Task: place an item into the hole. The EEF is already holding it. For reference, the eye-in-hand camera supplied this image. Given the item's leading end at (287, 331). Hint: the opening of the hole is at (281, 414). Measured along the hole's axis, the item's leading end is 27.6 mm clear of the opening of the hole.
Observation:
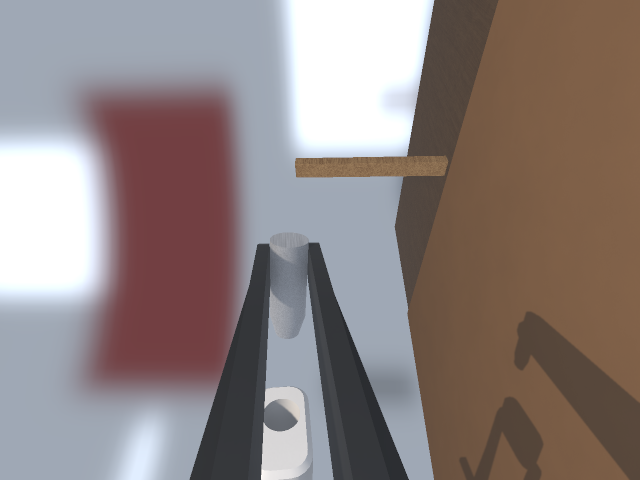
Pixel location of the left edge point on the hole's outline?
(262, 415)
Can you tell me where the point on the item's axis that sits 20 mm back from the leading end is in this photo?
(288, 287)
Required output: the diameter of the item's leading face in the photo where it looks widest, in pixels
24
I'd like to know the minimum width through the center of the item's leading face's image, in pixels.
15
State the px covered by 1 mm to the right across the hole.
2.6
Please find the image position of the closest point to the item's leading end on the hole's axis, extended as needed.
(279, 359)
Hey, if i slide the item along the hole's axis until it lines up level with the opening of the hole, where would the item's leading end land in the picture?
(288, 383)
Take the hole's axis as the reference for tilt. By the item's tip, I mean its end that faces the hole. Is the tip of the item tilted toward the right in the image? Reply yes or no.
no
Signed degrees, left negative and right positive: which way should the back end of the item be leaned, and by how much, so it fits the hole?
-2°
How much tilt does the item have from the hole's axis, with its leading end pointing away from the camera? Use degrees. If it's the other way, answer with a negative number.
-1
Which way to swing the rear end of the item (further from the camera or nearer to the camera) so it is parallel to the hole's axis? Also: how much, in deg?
1° nearer
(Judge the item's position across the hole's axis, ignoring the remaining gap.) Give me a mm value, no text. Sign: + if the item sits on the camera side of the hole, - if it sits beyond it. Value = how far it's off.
-15.1
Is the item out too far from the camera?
Yes
